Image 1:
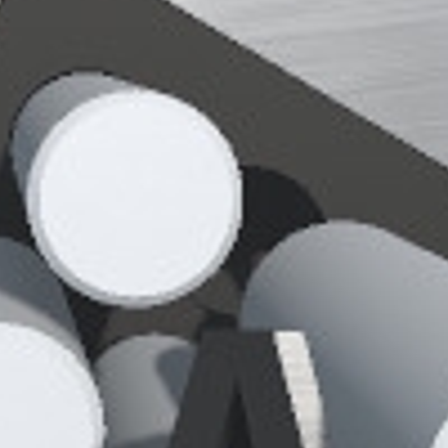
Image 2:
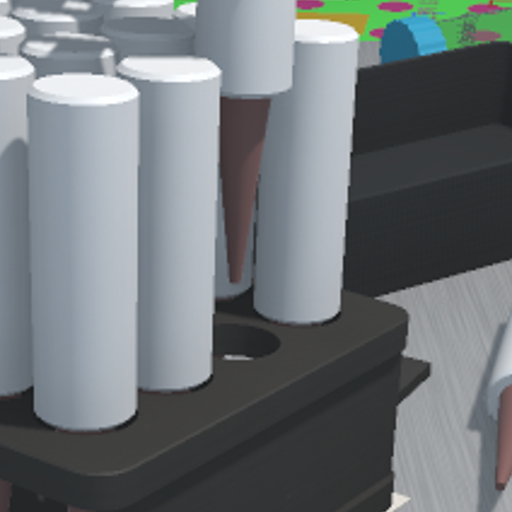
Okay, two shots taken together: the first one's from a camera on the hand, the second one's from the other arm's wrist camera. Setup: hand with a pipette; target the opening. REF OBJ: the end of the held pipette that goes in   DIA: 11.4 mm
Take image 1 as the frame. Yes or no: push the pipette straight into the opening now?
Yes. It's lined up and straight, so guide it straight in.
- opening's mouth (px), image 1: x=250, y=245
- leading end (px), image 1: x=263, y=262
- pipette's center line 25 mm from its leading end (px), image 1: x=309, y=298
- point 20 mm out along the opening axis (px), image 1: x=281, y=270
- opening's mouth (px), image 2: x=233, y=341
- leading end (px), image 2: x=234, y=281
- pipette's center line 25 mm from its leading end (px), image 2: x=239, y=158
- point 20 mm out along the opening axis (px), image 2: x=236, y=246
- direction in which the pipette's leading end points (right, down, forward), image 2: [-0.05, 0.88, 0.46]
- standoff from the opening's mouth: 12 mm
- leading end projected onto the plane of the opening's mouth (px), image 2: x=232, y=340
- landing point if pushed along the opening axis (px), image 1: x=244, y=247
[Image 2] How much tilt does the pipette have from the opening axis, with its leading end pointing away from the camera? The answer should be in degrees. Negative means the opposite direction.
0
